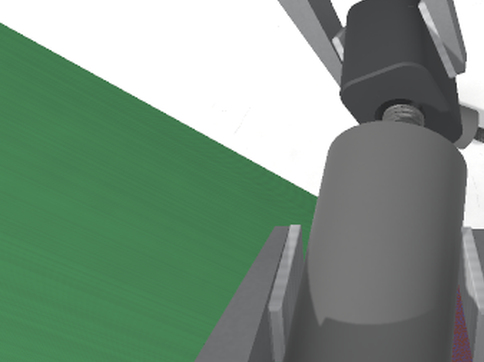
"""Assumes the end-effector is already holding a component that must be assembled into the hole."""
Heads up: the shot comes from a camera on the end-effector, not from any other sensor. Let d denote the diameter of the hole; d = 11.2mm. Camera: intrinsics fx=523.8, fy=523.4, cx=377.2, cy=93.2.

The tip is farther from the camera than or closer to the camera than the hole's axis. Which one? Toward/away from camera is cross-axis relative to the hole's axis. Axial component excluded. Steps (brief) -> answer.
Tip at (403, 118), hole at (400, 116)
Gap along the axis ≈ 3.8 mm
Pushed straight in, it lands at (403, 106)
Its miss has a component of 10.2 px closer to the camera
Scale that way ≈ 2.86 px/mm
Offset = 10.2 / 2.86 = 3.6 mm
=> closer
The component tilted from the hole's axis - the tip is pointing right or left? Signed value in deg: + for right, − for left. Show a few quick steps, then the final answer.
Tip at (403, 118)
50 mm back along its center line: (370, 338)
If it were straight, that would be at (410, 341)
The difference has a component of 39.7 px left
At about 6.06 px/mm, that's 39.7 / 6.06 = 6.6 mm
Its rear end leans asin(6.6 / 50) = 8° that way, so its tip points right
=> 8
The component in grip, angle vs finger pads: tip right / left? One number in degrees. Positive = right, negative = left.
8
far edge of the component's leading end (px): (404, 131)
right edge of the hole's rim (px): (423, 116)
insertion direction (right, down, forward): [0.01, -0.70, 0.71]
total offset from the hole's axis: 3.7 mm
